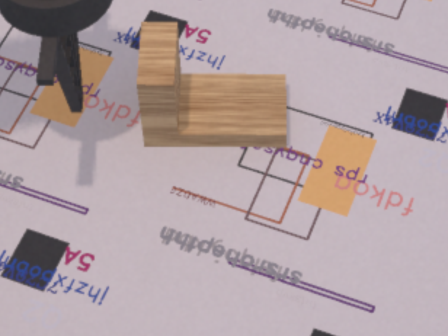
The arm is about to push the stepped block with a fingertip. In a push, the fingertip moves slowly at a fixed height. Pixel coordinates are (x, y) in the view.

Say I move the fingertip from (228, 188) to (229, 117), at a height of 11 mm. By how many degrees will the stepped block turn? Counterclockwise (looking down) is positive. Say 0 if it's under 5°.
24
